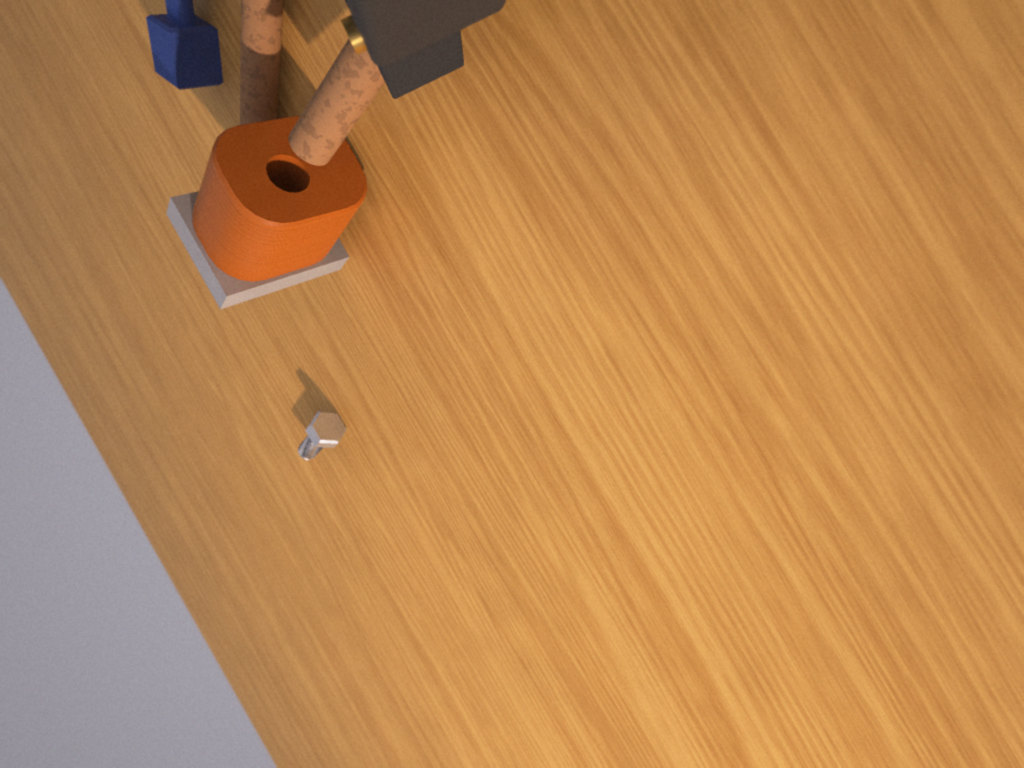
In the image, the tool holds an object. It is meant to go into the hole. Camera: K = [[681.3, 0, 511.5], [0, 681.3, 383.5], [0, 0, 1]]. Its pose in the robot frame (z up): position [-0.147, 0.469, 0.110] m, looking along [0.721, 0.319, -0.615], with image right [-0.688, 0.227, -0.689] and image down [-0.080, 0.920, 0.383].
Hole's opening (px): (288, 173)
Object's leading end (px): (309, 147)
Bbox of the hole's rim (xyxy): [266, 154, 309, 192]
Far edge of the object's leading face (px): (315, 134)
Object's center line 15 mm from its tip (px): (338, 103)
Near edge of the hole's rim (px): (280, 189)
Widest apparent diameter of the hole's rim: 47 px
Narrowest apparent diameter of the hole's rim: 34 px
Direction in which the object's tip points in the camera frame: [-0.63, 0.42, 0.65]
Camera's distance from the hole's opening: 18.9 cm
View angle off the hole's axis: 38.0°
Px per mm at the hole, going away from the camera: 3.1
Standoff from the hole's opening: 13.3 mm
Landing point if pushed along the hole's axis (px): (294, 178)
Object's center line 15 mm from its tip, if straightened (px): (329, 107)

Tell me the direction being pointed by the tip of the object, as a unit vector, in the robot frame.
[0.87, 0.46, 0.19]

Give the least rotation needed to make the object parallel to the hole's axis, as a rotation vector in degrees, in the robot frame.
[-5, 10, -3]

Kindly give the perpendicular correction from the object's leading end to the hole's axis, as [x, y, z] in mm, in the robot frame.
[0.7, -1.4, 0.8]

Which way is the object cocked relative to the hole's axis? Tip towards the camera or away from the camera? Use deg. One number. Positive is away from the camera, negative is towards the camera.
-10.2

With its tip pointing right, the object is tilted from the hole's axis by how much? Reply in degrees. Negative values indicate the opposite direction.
-5.1

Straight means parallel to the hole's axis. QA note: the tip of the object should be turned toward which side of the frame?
Right

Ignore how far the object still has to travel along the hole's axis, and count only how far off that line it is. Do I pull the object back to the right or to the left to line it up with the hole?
left

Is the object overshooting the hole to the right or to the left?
right

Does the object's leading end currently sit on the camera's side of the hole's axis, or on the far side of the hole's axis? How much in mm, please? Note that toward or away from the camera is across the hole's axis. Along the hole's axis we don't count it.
0.4 mm to the camera's side

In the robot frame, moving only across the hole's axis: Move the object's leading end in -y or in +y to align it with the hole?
-y
